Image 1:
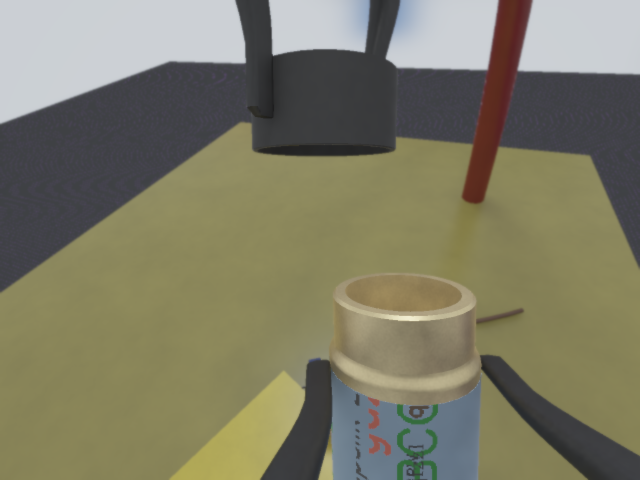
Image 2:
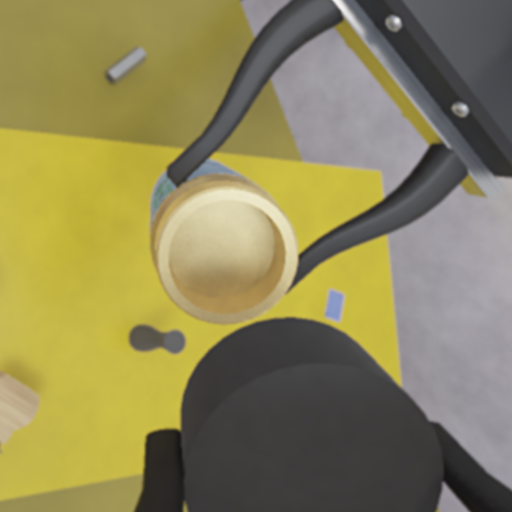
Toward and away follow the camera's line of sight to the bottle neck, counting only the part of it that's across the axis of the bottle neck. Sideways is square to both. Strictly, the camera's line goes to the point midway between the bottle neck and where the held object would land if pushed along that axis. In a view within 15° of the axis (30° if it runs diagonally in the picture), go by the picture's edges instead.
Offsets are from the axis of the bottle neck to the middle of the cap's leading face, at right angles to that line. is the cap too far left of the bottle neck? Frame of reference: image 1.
yes

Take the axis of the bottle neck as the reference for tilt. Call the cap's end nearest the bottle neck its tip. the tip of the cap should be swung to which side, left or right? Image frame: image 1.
right

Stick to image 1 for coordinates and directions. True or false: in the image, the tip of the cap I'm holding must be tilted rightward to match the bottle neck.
True

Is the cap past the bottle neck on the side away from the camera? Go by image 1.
Yes

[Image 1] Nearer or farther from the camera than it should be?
farther

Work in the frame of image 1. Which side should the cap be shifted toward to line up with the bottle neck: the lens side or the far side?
the lens side
